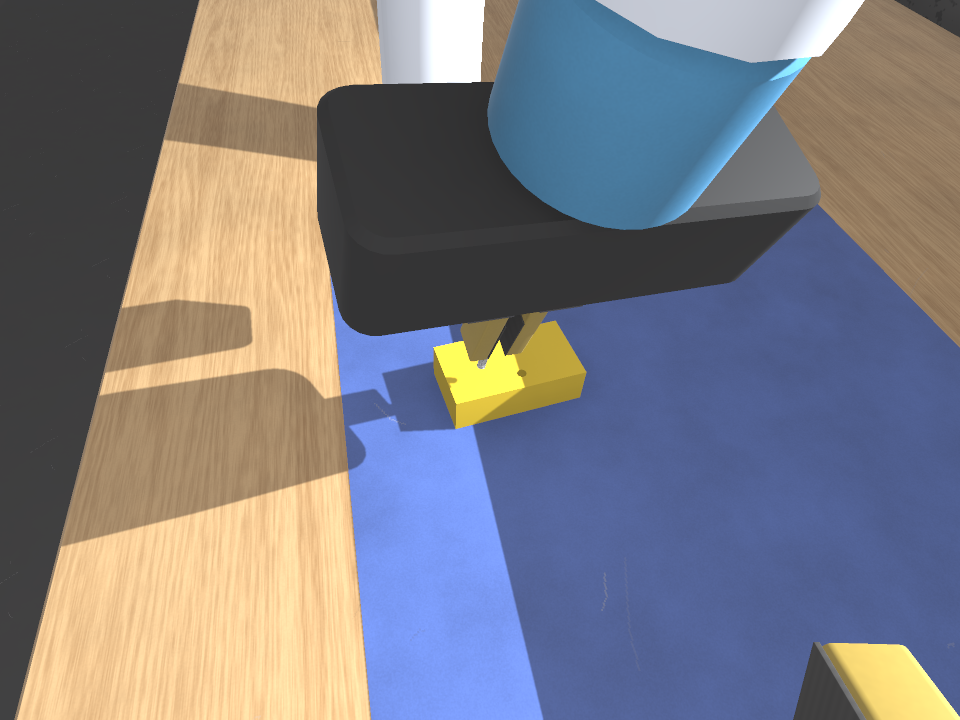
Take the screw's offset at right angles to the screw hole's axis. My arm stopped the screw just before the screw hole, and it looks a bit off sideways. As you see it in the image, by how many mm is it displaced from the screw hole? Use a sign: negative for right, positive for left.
+19.2 mm
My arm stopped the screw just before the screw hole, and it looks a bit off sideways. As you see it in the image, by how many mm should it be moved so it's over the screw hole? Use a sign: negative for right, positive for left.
-19.2 mm
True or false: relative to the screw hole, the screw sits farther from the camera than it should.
False
